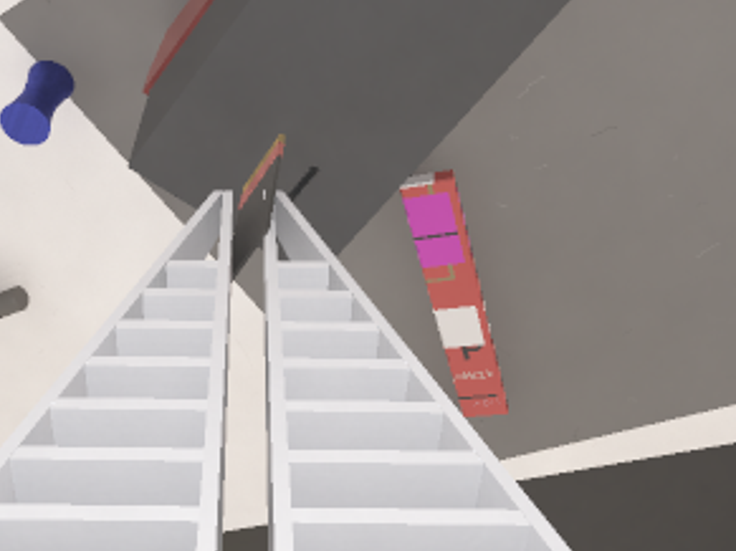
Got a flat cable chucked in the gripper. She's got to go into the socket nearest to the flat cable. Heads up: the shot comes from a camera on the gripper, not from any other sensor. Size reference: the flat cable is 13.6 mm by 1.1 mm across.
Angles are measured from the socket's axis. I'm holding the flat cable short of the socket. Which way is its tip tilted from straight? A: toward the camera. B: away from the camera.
B
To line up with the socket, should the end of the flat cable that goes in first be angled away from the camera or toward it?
toward
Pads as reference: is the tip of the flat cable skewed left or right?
right
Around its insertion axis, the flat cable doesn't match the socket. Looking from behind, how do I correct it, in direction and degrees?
Clockwise by 4.5°
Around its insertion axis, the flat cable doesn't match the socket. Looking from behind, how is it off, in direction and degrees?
Counter-clockwise by 4.5°
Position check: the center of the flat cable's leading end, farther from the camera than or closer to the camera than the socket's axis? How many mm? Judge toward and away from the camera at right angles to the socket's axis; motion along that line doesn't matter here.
11 mm closer
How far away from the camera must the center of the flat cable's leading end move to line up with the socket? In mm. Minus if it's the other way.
11
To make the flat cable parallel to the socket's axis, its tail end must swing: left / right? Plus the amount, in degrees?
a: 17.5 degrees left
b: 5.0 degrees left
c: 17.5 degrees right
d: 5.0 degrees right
d
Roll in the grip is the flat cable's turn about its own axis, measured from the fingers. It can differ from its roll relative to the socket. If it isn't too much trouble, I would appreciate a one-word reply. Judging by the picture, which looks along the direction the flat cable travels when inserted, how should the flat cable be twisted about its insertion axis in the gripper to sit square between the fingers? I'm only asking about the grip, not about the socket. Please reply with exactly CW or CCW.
CCW
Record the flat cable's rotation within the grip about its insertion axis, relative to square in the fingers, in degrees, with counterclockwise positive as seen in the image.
-30.8°
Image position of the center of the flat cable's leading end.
[264, 161]
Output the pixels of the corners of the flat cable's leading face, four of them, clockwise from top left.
[280, 133], [285, 136], [248, 189], [243, 187]
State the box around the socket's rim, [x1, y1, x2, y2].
[271, 166, 319, 219]
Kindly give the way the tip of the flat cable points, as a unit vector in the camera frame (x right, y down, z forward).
[0.10, -0.40, 0.91]
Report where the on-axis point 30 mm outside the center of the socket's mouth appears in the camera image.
[302, 276]
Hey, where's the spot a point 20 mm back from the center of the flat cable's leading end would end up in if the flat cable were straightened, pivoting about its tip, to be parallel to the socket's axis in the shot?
[265, 214]
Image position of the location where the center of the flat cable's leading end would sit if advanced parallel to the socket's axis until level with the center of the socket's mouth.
[263, 146]
